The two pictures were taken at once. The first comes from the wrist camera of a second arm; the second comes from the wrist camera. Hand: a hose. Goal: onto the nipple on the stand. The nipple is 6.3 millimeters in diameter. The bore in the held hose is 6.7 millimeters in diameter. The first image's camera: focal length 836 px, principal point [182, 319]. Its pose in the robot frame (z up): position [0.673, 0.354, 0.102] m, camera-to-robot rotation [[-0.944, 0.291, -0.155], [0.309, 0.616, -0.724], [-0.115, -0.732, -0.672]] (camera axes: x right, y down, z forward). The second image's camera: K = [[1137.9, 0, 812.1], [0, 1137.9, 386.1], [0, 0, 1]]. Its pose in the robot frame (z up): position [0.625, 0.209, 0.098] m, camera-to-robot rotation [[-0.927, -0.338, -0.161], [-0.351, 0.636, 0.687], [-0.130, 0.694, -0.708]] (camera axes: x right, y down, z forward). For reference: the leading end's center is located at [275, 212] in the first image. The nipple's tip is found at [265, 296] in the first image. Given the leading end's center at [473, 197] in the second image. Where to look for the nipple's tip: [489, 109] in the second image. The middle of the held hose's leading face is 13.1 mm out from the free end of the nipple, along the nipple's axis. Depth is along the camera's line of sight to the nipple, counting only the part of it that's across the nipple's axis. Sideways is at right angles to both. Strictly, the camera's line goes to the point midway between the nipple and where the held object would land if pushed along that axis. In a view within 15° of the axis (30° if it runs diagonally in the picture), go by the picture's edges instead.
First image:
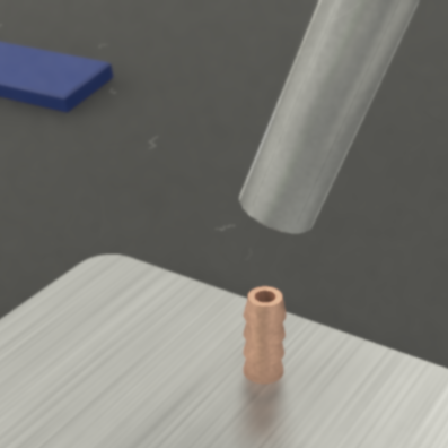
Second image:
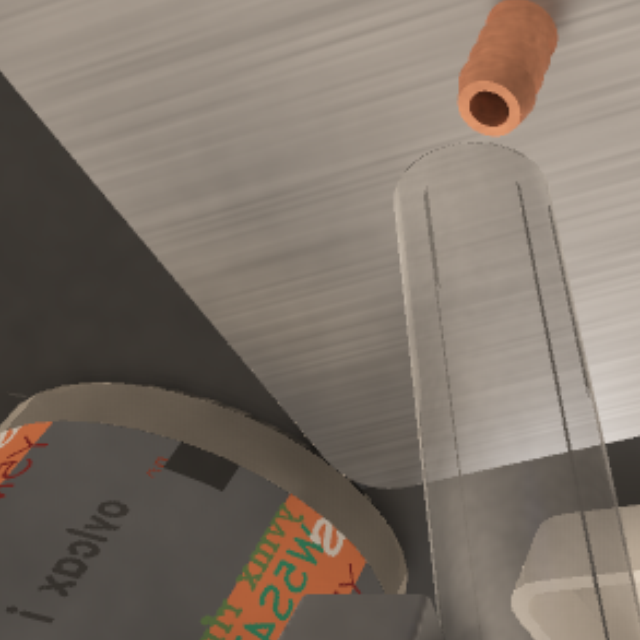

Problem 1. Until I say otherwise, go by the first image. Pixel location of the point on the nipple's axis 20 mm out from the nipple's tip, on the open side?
[268, 170]
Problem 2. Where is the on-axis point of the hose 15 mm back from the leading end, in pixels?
[319, 112]
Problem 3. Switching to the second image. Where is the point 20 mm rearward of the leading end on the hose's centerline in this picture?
[509, 420]
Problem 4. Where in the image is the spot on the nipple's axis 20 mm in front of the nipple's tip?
[426, 254]
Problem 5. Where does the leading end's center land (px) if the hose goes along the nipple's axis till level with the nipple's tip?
[509, 108]
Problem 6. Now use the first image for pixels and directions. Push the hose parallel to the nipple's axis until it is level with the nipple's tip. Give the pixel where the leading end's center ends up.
[272, 291]
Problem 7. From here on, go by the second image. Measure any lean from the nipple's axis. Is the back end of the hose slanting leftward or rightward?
It slants rightward.
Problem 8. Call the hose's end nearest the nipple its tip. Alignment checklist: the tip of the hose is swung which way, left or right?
left
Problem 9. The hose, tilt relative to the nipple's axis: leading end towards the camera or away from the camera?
towards
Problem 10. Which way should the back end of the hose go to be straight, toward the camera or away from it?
Toward the camera, by 2.8°.
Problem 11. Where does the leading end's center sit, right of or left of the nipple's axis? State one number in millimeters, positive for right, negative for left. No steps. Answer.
1.4
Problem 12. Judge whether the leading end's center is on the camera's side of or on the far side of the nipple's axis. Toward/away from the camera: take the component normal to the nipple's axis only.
camera's side
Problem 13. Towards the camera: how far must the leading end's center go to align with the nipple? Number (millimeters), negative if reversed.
-0.9
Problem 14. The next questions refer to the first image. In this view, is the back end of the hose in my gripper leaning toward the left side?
No
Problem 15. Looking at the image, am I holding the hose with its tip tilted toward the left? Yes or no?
Yes
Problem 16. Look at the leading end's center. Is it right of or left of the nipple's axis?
right
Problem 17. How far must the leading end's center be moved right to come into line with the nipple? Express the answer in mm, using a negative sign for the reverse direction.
-1.1
